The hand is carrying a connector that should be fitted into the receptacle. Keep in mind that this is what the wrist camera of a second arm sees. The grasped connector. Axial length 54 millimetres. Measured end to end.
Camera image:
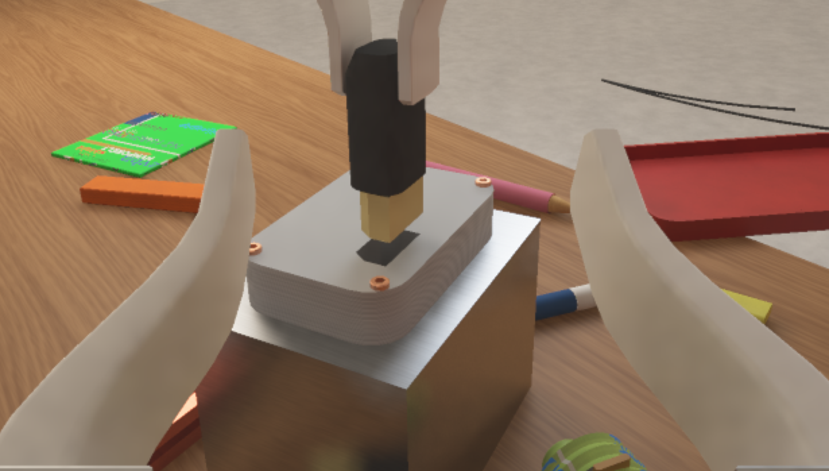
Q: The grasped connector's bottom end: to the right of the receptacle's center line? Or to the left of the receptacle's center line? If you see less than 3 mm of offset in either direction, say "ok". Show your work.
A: Tip at (390, 223), receptacle at (386, 245)
Gap along the axis ≈ 5.5 mm
Pushed straight in, it lands at (390, 240)
Its miss has a component of 5.0 px to the right
Scale that way ≈ 3.36 px/mm
Offset = 5.0 / 3.36 = 1.5 mm
=> ok
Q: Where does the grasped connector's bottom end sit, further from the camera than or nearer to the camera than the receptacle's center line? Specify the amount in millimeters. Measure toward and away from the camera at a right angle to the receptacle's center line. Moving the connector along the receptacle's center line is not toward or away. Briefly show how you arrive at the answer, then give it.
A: Tip at (390, 223), receptacle at (386, 245)
Gap along the axis ≈ 5.5 mm
Pushed straight in, it lands at (390, 240)
Its miss has a component of 4.8 px further from the camera
Scale that way ≈ 1.61 px/mm
Offset = 4.8 / 1.61 = 3.0 mm
=> Further, 3.0 mm
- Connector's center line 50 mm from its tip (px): (385, 59)
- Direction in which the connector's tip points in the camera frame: [0.04, 0.92, 0.39]
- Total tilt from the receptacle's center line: 0°
